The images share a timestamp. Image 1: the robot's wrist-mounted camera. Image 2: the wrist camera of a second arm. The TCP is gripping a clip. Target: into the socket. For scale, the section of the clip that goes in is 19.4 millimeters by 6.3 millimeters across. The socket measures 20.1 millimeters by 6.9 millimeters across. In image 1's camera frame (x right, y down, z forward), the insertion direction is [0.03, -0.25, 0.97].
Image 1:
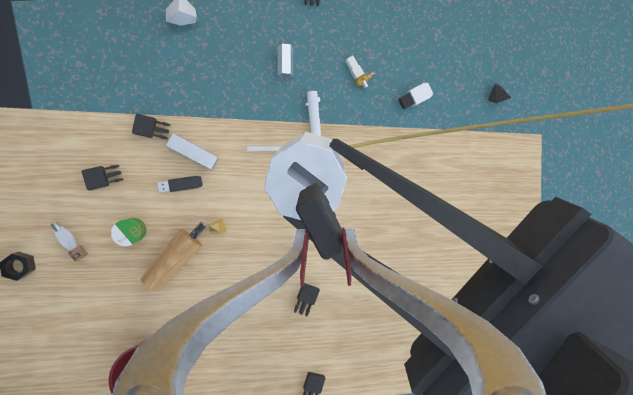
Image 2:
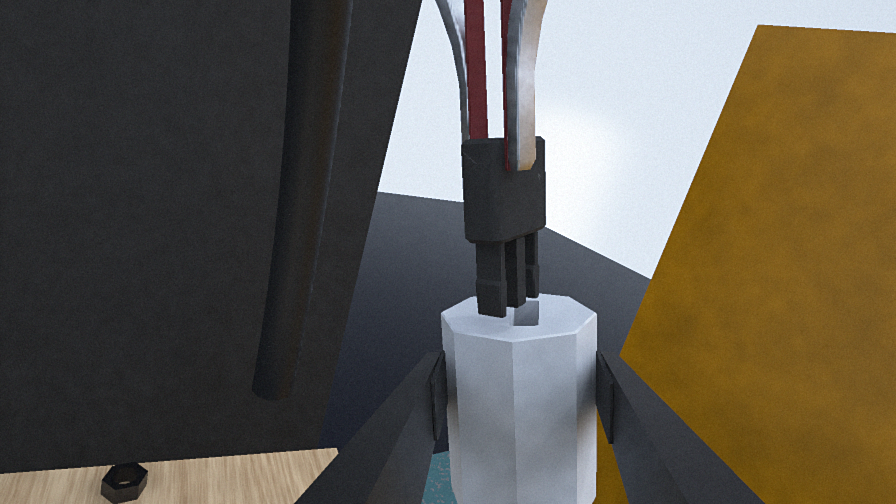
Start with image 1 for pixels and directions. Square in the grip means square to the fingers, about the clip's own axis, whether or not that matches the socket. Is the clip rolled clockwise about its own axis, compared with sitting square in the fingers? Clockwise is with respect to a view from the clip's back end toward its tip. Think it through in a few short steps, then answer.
Across its tip, its midline runs from [314, 204] to [327, 198]
Square in the fingers, that would run from [314, 201] to [328, 201]
So it's rolled about 26° anticlockwise
Final answer: No

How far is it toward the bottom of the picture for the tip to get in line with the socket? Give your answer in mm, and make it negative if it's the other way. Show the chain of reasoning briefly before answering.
Tip at [321, 201], socket at [307, 180]
Gap along the axis ≈ 5.0 mm
Pushed straight in, it lands at [321, 198]
Its miss has a component of 18.1 px toward the bottom of the picture
Scale that way ≈ 2.12 px/mm
Offset = 18.1 / 2.12 = 8.5 mm
Final answer: -8.5

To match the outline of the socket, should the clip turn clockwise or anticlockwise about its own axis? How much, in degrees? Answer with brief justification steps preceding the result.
Across its tip, its midline runs from [314, 204] to [327, 198]
Matched to the socket, that would run from [316, 206] to [325, 195]
So it's rolled about 25° clockwise
Final answer: Anticlockwise, 25 degrees
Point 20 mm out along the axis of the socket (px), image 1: [305, 190]
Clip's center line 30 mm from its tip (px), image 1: [320, 223]
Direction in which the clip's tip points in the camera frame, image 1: [0.02, -0.25, 0.97]
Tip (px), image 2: [509, 304]
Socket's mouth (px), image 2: [524, 312]
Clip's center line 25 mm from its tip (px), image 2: [506, 195]
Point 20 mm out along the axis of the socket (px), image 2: [522, 232]
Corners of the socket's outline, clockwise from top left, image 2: [513, 300], [539, 300], [538, 325], [508, 325]
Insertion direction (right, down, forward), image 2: [0.06, 0.98, 0.21]
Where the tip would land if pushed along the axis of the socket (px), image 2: [510, 325]
